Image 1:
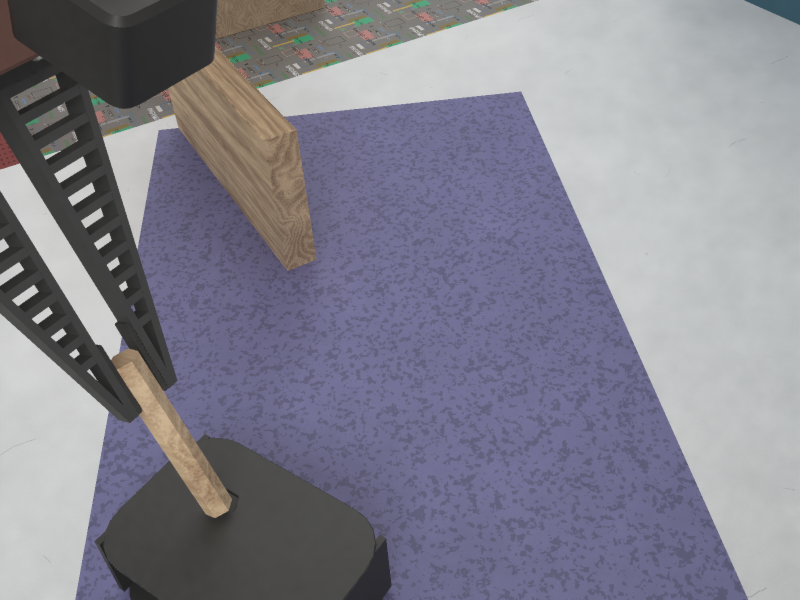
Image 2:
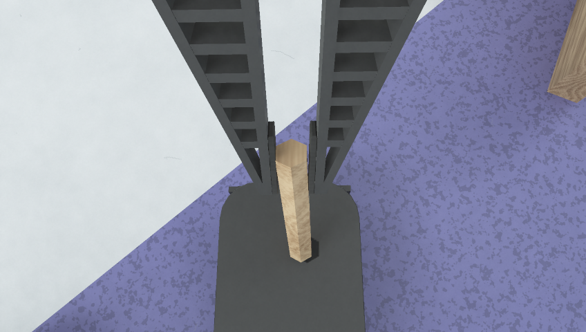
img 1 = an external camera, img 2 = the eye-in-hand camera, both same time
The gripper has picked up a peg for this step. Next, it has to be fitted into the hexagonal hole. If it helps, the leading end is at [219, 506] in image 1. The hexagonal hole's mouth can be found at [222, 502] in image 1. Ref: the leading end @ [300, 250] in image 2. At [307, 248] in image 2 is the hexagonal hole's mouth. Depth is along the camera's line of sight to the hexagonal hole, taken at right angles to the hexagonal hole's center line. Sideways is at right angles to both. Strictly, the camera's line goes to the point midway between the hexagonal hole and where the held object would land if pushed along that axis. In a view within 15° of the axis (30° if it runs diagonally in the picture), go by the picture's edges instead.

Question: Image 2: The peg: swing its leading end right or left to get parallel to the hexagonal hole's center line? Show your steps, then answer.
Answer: Leading end at [300, 250]
50 mm back along its center line: [295, 197]
If it were straight, that would be at [300, 237]
The difference has a component of 4.6 px left
At about 2.74 px/mm, that's 4.6 / 2.74 = 1.7 mm
Its back end leans asin(1.7 / 50) = 2° that way, so its leading end points right
Answer: Left

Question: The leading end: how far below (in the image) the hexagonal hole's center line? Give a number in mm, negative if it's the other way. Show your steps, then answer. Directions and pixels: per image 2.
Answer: Leading end at [300, 250], hexagonal hole at [307, 248]
Gap along the axis ≈ 1.8 mm
Pushed straight in, it lands at [300, 251]
Its miss has a component of 2.5 px down in the image
Scale that way ≈ 2.12 px/mm
Offset = 2.5 / 2.12 = 1.2 mm
Answer: 1.2

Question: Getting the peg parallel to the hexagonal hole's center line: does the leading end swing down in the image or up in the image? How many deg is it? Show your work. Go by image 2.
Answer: Leading end at [300, 250]
50 mm back along its center line: [295, 197]
If it were straight, that would be at [300, 237]
The difference has a component of 40.9 px up in the image
At about 2.72 px/mm, that's 40.9 / 2.72 = 15.0 mm
Its back end leans asin(15.0 / 50) = 17° that way, so its leading end points down in the image
Answer: Up, 17 deg

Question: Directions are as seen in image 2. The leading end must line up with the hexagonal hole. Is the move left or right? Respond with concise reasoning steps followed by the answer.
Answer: Leading end at [300, 250], hexagonal hole at [307, 248]
Gap along the axis ≈ 1.8 mm
Pushed straight in, it lands at [300, 251]
Its miss has a component of 6.1 px left
Scale that way ≈ 2.08 px/mm
Offset = 6.1 / 2.08 = 2.9 mm
Answer: Right
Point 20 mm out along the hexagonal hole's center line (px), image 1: [212, 472]
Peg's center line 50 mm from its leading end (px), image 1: [159, 416]
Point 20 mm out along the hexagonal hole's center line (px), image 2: [307, 243]
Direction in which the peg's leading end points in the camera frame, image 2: [0.06, 0.57, 0.82]
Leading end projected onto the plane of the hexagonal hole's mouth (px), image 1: [219, 509]
